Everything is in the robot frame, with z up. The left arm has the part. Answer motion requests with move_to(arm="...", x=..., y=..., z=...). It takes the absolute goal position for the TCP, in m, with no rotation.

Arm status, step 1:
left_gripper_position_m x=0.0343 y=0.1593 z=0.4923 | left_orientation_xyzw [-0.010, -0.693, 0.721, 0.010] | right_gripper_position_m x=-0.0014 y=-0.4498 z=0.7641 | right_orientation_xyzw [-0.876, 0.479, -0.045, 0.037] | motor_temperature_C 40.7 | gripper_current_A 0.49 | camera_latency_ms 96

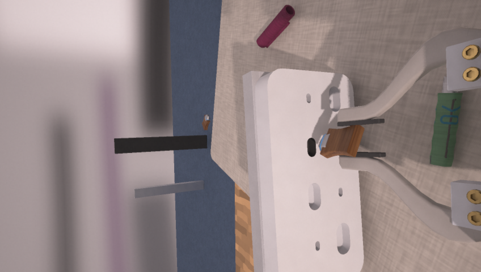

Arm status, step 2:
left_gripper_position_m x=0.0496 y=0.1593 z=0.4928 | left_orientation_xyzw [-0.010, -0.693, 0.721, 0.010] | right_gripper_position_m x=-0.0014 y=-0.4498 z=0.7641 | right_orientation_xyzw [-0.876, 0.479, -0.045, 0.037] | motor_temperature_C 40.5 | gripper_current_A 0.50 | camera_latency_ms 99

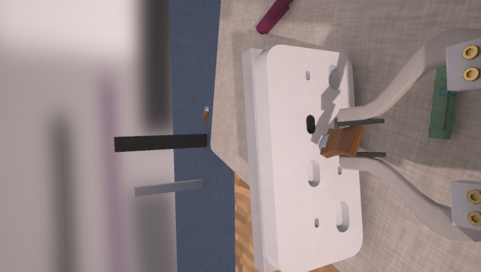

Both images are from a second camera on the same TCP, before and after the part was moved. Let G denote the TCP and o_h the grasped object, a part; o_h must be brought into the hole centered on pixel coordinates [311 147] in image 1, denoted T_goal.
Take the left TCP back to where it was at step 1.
move_to(arm="left", x=0.0343, y=0.1593, z=0.4923)
